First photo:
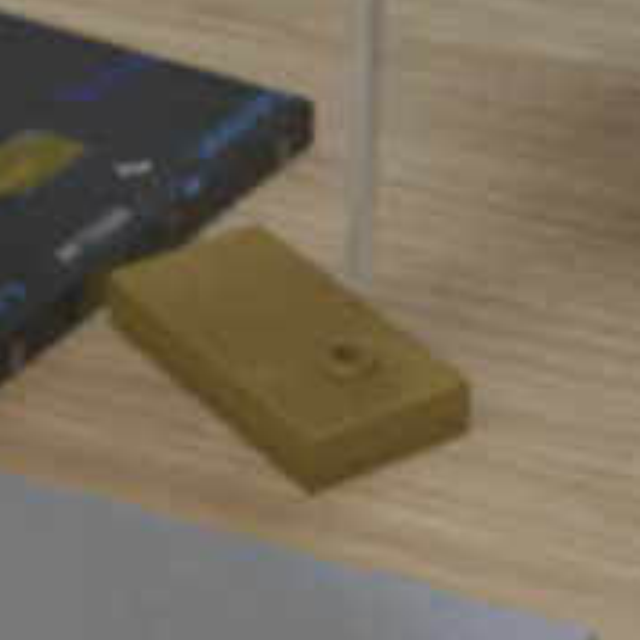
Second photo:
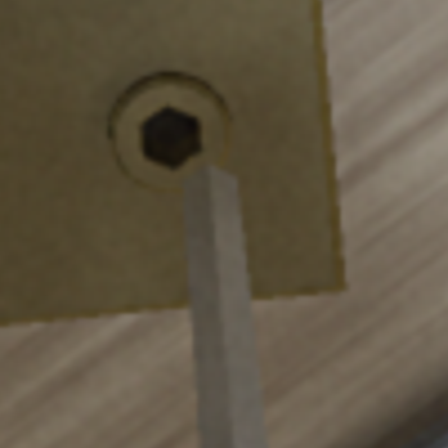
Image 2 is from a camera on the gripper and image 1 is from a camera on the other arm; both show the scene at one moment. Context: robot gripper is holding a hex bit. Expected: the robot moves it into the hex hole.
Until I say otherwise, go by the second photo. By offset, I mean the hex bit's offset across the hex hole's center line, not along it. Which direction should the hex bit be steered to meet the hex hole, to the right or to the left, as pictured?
It should be steered to the left.
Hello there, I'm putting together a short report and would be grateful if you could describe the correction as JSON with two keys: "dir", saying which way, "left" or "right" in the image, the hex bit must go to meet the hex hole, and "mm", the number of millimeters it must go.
{"dir": "left", "mm": 2.1}
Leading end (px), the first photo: (361, 280)
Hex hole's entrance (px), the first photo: (347, 352)
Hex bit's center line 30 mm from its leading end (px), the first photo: (367, 35)
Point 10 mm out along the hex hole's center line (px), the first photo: (349, 276)
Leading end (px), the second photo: (210, 192)
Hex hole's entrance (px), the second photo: (170, 137)
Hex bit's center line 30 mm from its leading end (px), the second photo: (229, 407)
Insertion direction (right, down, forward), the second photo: [-0.08, -0.30, 0.95]
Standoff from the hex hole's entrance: 10.6 mm
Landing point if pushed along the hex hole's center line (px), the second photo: (205, 132)
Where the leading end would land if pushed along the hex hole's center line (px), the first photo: (359, 360)
